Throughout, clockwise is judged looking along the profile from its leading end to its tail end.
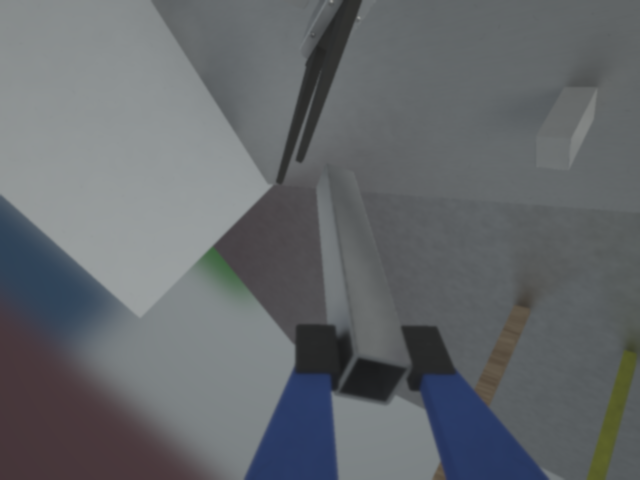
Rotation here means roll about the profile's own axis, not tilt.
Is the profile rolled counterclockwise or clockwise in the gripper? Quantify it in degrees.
16 degrees counterclockwise
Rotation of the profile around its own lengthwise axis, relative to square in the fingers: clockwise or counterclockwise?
Counterclockwise
